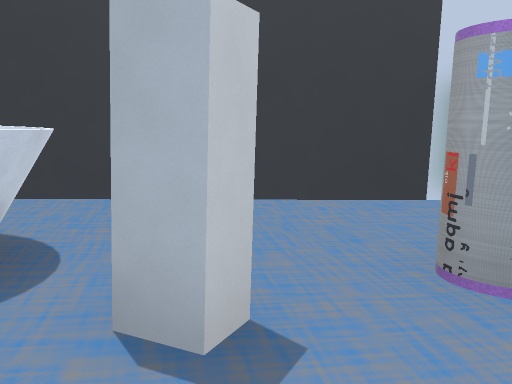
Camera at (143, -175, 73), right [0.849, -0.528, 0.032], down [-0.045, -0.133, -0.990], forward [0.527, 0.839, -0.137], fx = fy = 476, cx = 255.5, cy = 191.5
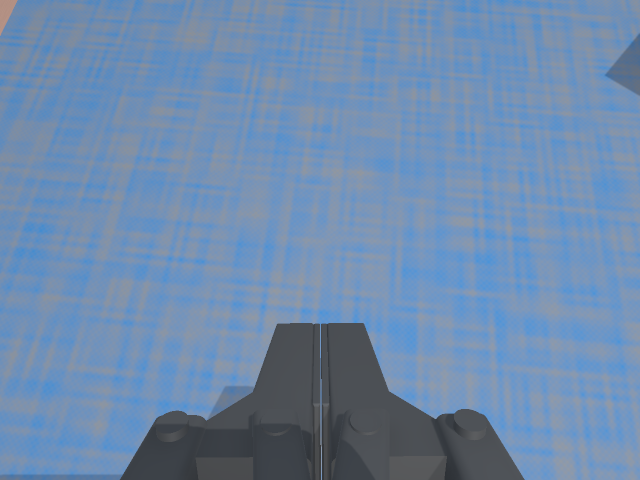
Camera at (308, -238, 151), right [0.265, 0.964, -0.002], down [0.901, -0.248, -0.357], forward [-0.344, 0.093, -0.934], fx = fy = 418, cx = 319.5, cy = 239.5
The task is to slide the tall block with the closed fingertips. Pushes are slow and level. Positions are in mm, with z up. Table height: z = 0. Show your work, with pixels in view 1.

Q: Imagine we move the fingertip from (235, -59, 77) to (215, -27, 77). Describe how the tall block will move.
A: Center of mass: (185, 172)
Path: (310, 114) to (203, 112)
The push is 77 mm up, and the edge of the base is 19 mm past the center of mass.
Tipping takes table friction over about 0.2, and most tables have more.
Answer: It starts to tip over.
